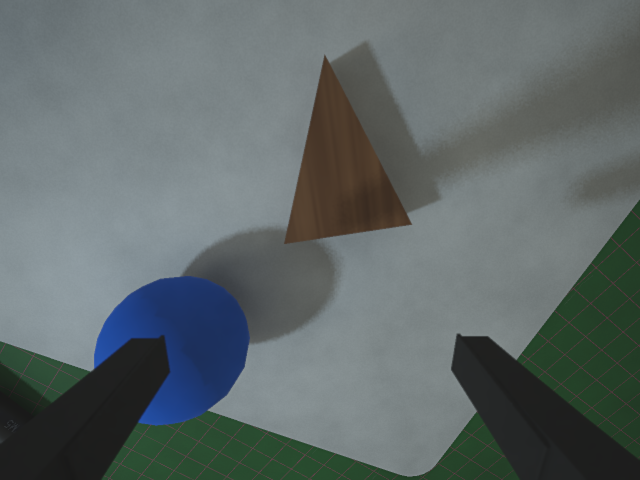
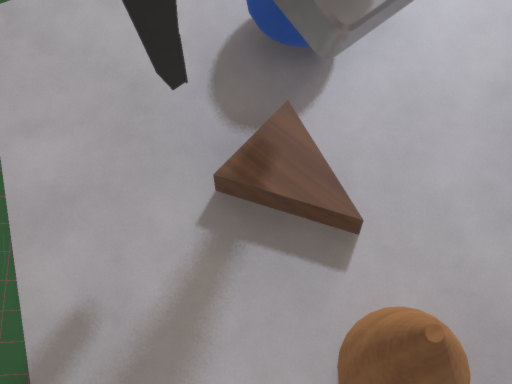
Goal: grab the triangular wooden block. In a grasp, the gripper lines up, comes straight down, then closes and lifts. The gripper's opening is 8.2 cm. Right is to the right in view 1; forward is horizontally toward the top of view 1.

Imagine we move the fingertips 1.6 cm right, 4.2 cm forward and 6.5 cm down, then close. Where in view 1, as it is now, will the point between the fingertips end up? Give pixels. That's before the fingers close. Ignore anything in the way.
(346, 180)

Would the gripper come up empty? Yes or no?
No

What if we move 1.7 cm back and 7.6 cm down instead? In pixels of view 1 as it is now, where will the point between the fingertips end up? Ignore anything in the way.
(312, 287)

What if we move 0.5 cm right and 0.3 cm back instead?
(328, 360)

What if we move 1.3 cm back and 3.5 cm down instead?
(312, 323)

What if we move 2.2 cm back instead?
(312, 413)

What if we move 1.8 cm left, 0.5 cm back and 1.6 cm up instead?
(235, 415)

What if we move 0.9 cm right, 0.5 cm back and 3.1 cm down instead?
(336, 311)

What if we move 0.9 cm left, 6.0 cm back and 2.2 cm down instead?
(292, 442)
